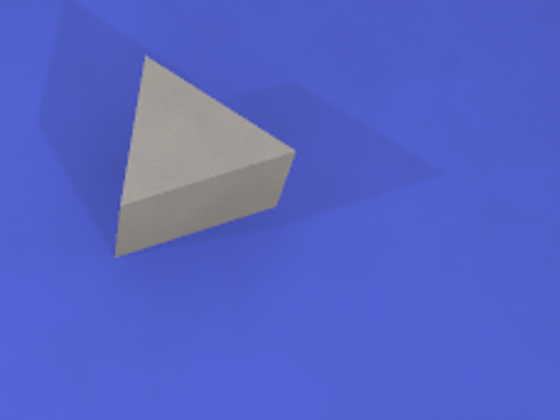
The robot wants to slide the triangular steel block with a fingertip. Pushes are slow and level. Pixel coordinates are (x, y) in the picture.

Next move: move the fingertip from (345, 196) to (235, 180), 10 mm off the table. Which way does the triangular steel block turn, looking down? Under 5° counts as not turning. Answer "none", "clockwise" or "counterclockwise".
none
